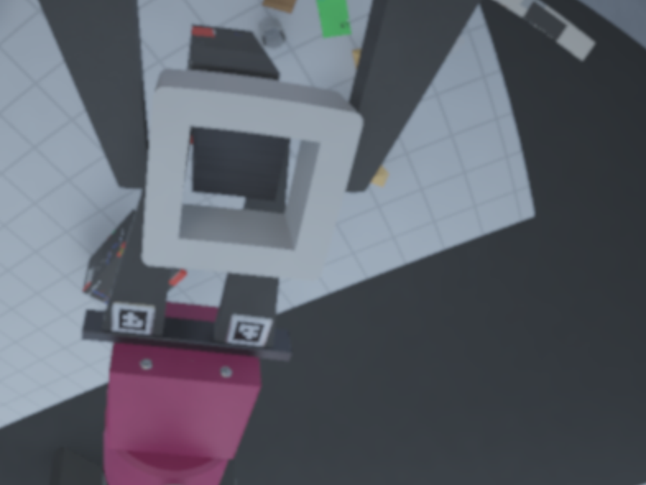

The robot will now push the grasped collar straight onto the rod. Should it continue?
Yes. It's lined up and straight, so slide it straight on.
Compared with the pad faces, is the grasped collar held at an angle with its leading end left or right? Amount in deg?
0.0 degrees
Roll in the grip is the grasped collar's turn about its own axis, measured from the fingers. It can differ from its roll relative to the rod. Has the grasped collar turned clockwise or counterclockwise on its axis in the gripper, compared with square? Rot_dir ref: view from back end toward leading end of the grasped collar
clockwise
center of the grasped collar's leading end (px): (240,160)
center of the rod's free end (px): (239,158)
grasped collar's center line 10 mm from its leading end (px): (243,175)
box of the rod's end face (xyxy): [191, 112, 290, 201]
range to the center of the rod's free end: 14.4 cm
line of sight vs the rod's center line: 21.7 degrees
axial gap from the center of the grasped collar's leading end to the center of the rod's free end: 3 mm
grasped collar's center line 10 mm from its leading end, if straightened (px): (243,175)
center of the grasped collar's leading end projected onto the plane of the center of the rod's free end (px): (239,156)
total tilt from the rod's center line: 0.0 degrees
